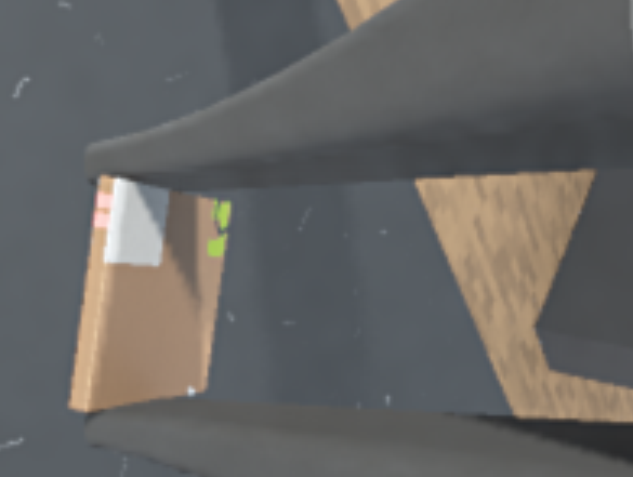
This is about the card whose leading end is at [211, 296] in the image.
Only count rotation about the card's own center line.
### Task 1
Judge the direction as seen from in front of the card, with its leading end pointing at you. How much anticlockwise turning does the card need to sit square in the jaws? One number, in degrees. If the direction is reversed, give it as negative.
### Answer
-8
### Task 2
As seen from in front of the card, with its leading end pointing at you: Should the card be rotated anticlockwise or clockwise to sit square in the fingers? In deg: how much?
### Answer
8 deg clockwise
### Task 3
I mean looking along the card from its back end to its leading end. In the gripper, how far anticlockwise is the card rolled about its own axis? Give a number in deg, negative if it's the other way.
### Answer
-8
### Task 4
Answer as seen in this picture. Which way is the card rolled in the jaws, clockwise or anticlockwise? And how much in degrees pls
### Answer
8 deg clockwise
